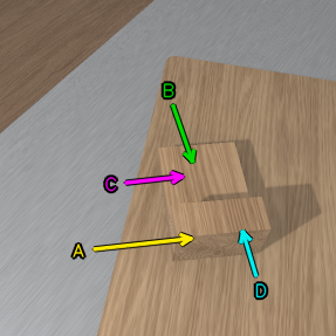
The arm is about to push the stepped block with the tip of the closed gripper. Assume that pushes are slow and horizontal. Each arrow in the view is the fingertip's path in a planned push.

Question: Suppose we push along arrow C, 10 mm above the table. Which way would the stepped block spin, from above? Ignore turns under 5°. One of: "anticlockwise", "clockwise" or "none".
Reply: clockwise
